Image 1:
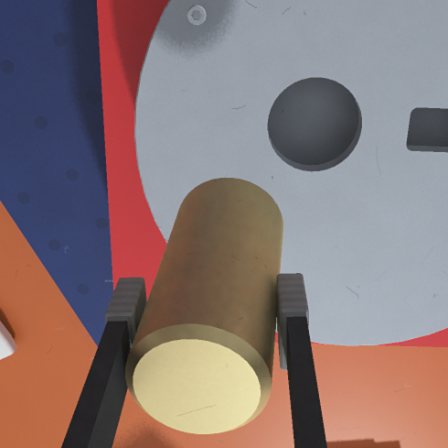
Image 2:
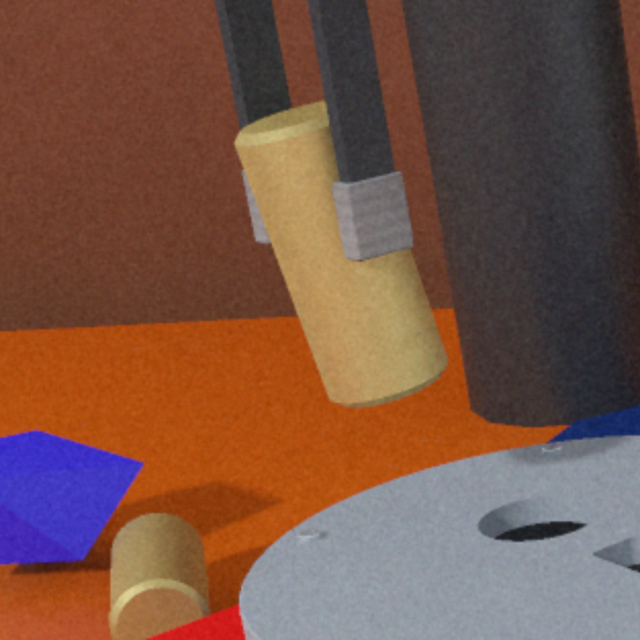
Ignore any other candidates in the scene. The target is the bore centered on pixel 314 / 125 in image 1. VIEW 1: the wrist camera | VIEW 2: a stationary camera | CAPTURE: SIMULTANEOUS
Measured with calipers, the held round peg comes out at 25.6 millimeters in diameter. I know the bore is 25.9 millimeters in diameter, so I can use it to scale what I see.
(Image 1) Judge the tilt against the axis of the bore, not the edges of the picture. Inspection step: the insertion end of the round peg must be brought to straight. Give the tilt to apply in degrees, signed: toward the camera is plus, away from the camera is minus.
-7.0°
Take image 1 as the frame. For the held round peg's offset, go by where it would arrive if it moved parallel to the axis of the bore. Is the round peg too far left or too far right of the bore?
left
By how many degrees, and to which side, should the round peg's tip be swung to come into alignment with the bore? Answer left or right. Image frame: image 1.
5.7 degrees, left
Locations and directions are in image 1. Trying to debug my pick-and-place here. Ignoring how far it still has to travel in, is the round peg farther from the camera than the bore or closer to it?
Farther
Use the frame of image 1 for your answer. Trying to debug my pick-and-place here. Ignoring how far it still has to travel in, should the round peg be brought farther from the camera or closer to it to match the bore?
Closer
